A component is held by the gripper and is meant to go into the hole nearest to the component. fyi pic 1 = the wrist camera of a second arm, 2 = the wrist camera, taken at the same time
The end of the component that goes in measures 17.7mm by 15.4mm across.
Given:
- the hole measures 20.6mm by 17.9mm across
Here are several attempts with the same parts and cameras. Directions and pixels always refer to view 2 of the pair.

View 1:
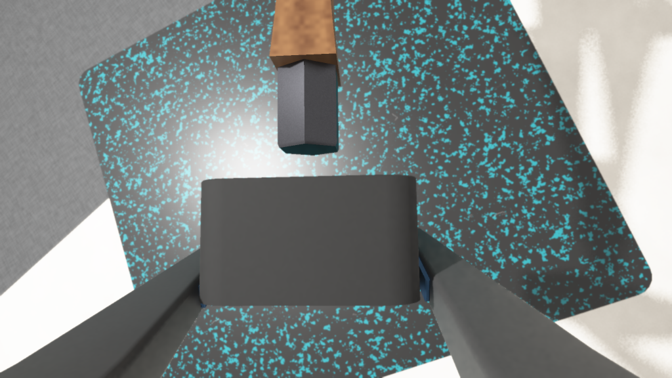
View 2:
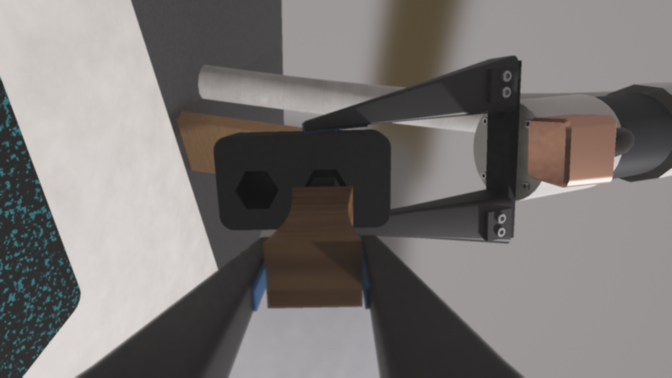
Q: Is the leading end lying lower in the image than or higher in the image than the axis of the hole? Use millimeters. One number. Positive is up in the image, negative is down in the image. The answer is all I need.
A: 0.0

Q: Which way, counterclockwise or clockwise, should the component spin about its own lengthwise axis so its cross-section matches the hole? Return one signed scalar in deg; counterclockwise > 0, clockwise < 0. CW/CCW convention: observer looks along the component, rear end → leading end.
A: 0.0

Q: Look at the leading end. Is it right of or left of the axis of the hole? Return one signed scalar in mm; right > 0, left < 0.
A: 0.0

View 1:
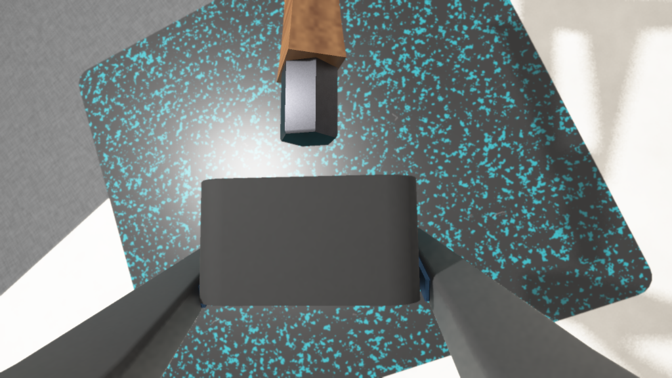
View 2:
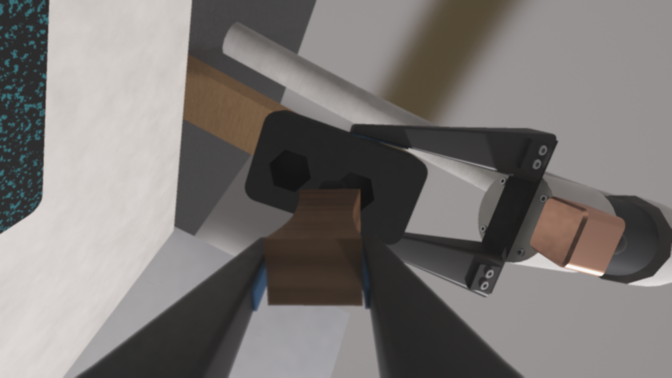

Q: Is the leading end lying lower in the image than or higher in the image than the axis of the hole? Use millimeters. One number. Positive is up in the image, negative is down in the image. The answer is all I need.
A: +1.6

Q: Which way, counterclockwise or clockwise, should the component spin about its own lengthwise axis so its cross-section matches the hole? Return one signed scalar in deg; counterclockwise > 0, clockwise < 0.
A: -20.5

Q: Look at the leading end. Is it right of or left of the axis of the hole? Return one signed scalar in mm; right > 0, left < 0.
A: -9.4

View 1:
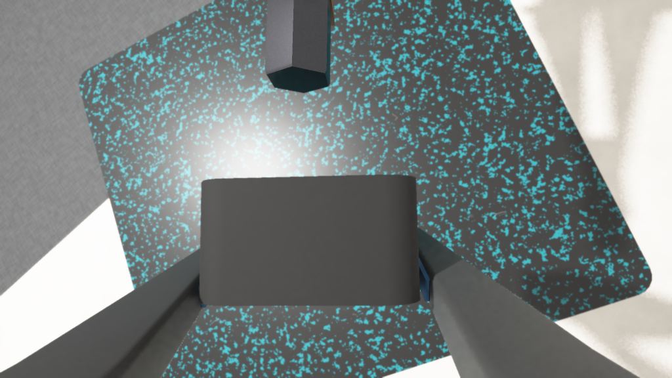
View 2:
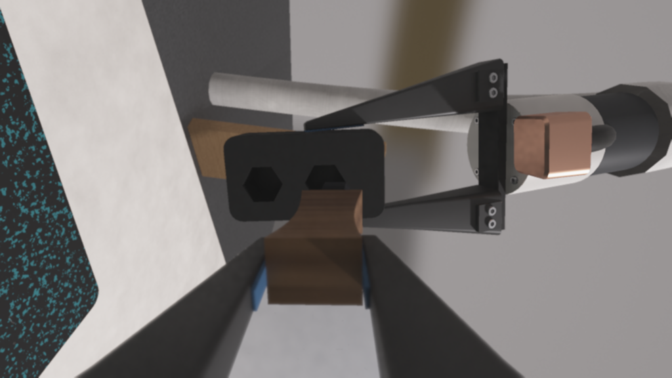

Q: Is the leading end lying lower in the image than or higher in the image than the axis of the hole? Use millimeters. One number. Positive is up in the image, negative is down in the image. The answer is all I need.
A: -1.6

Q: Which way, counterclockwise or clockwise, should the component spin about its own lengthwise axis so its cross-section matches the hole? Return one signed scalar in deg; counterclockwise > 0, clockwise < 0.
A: +0.8

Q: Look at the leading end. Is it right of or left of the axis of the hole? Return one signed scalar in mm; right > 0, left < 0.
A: +6.2

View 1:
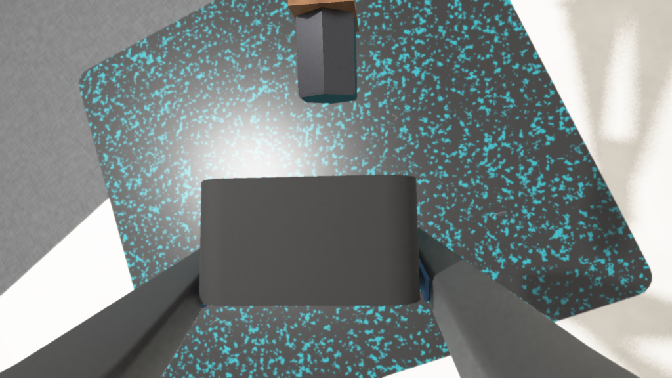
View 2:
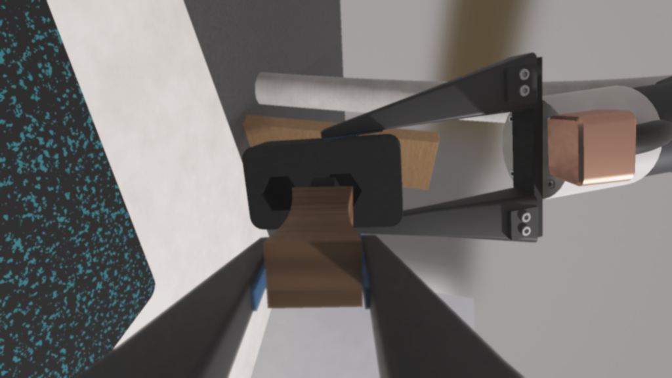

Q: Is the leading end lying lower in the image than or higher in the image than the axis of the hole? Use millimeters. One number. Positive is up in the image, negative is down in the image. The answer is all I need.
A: +4.9

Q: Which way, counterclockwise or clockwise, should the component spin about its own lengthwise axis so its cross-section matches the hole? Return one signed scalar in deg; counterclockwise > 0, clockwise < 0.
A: +3.2

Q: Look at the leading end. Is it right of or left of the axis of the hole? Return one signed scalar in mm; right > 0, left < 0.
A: -3.3

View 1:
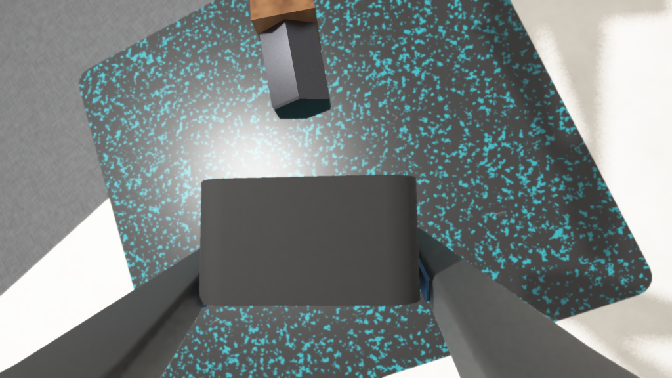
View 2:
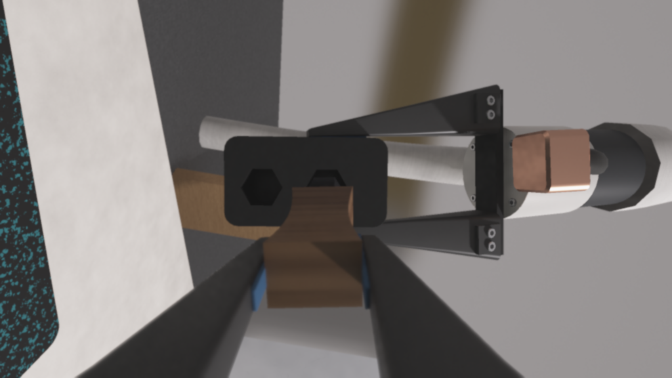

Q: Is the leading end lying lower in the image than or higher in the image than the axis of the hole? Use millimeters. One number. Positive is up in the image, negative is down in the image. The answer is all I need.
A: -1.6

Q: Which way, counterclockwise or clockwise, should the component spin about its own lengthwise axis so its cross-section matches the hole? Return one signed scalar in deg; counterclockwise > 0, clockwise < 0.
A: -2.1

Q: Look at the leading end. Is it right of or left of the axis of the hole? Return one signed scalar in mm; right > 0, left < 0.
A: -0.6

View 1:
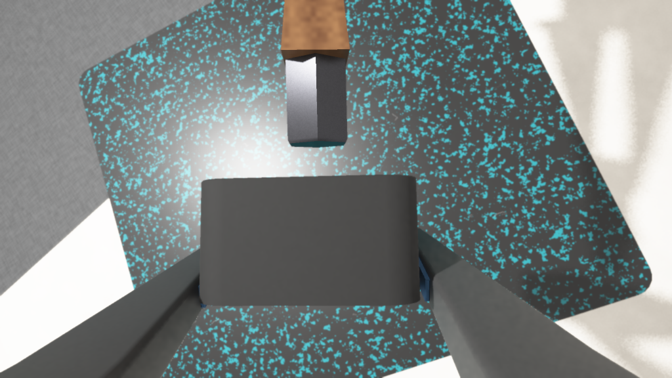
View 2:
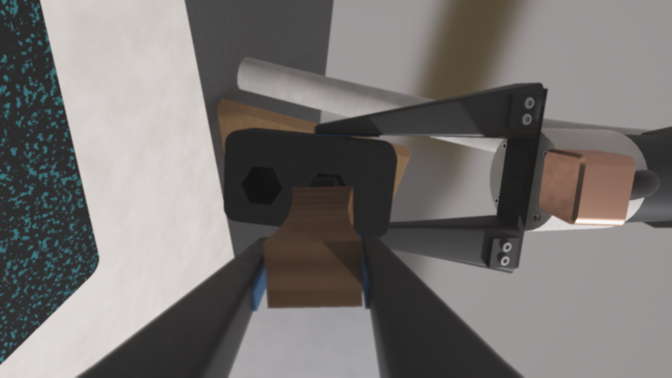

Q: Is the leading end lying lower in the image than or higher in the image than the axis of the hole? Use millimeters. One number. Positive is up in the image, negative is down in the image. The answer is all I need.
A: +2.3

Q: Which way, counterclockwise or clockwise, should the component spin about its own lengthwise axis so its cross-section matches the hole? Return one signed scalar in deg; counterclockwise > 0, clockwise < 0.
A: -6.4

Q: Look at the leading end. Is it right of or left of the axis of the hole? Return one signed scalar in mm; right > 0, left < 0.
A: +0.2
